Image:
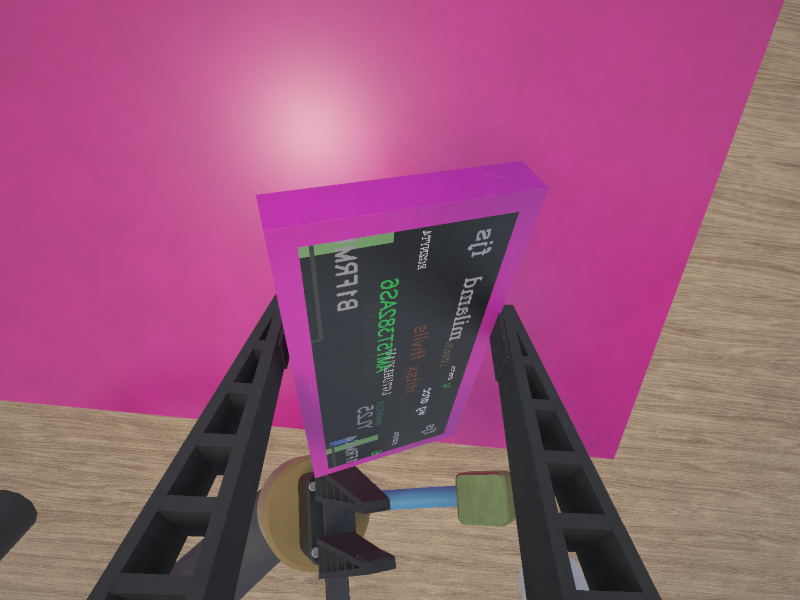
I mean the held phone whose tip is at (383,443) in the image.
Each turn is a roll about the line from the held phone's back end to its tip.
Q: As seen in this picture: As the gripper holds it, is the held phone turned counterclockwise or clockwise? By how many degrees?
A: counterclockwise, 20°
